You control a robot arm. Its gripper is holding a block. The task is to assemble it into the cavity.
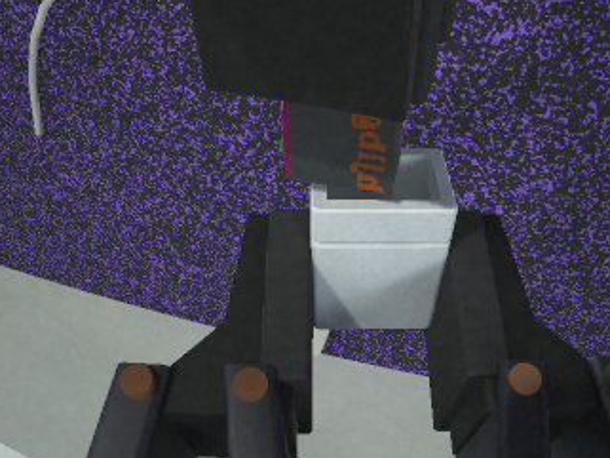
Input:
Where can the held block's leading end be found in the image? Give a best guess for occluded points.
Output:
[344, 170]
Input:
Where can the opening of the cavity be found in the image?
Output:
[381, 176]
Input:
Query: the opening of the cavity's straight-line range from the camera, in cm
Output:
8.2 cm
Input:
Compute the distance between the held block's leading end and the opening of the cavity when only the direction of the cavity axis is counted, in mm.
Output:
2.0 mm
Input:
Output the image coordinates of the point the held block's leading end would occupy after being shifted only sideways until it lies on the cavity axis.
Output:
[382, 165]
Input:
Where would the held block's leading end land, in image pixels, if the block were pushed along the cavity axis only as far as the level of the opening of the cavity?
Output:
[344, 181]
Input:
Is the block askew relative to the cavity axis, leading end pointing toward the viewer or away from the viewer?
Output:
Toward
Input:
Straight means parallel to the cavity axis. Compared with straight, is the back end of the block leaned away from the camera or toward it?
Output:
Away from the camera
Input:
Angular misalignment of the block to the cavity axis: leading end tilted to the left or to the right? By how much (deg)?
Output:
Right, 1°
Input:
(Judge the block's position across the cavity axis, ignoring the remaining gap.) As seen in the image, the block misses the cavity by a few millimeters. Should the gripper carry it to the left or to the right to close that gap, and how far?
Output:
To the right, 5.4 mm
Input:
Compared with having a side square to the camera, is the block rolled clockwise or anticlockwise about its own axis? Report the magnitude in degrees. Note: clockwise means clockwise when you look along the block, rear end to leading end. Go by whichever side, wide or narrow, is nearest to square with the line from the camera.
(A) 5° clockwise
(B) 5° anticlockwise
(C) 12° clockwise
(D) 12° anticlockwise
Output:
C
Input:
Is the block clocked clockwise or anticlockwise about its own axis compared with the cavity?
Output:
Clockwise
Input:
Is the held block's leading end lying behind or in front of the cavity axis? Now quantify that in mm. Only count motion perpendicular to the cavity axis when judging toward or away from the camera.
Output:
In front, 1.7 mm
